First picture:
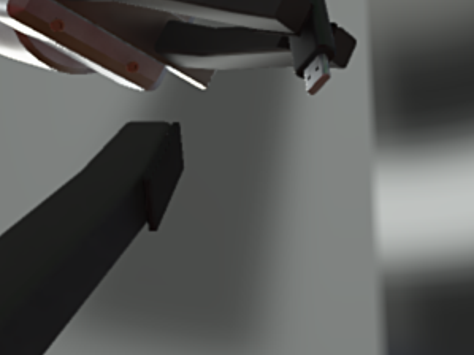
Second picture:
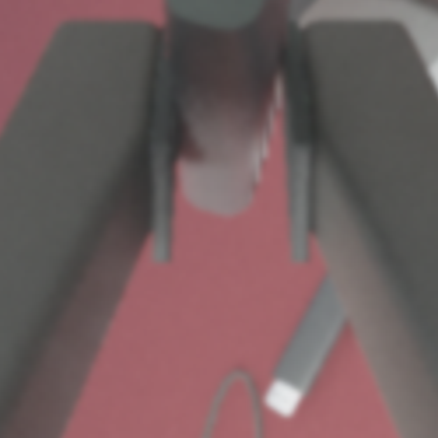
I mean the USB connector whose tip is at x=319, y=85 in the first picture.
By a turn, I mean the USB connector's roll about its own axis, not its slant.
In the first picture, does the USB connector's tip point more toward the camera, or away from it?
toward
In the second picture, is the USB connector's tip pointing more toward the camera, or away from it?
away
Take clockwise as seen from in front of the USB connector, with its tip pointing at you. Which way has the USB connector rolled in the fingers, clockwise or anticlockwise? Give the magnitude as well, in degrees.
anticlockwise, 16°
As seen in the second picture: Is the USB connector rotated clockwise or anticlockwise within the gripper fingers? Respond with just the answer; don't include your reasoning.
clockwise
